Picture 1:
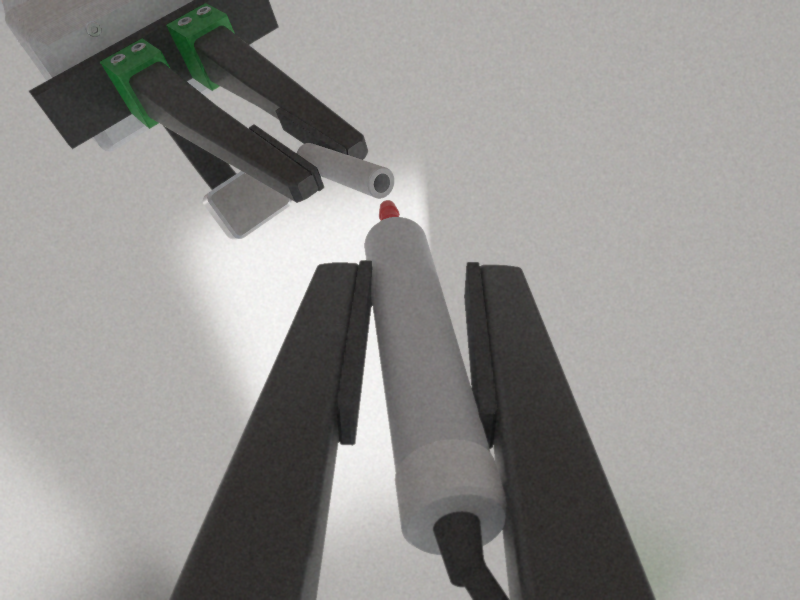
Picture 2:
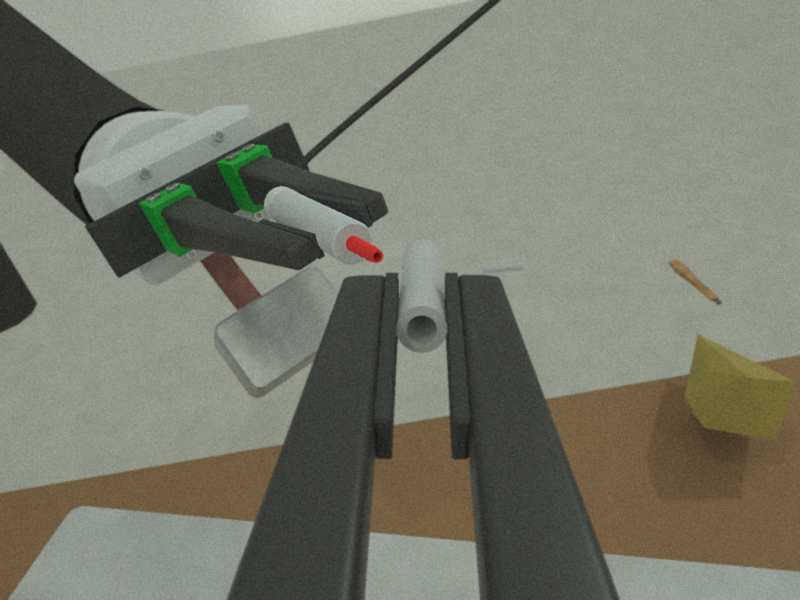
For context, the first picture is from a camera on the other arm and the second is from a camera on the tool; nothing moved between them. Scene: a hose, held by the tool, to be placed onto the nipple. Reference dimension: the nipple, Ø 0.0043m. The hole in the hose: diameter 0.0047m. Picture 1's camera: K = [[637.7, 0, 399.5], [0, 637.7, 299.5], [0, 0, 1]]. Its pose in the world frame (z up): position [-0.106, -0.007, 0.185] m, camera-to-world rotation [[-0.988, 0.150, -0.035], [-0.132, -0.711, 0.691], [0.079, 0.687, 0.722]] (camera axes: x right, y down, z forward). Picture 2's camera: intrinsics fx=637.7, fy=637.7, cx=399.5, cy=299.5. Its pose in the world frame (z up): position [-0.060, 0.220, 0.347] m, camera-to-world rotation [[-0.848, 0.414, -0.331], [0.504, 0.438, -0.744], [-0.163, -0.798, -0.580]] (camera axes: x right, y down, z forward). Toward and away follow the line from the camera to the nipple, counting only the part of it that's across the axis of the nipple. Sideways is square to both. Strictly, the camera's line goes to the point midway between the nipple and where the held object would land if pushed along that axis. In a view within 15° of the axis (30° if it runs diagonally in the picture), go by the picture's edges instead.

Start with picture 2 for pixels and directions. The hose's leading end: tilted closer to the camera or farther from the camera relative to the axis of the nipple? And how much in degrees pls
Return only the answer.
26° farther
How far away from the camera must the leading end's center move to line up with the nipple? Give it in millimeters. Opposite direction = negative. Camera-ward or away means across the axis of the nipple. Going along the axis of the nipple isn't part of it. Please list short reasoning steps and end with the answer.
Picture 2: leading end at (421,256), nipple at (377,256)
Picture 1: leading end at (381,183), nipple at (387,207)
Let g be the gap along the axis, d the offset away from picture 2's camera, and s the offset downward in picture 2
s ≈ -4.5 mm
In picture 2 it looks 8.1 mm out along the axis: 0.5 g + 0.87 d + 0.03 s = 8.1
In picture 1 it looks -0.1 mm across the axis (right is positive): 0.73 d - 0.68 s = -0.1
Solving: g = 24.0 mm, d = -4.3 mm
So: 4.3
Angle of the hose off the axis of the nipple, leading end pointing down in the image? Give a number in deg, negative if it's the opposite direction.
-16
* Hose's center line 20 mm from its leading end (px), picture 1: (340,168)
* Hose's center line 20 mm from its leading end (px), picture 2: (421,288)
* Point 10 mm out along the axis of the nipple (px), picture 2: (396,266)
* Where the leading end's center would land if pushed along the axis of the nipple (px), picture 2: (371,232)
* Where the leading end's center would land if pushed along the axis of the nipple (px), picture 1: (392,233)
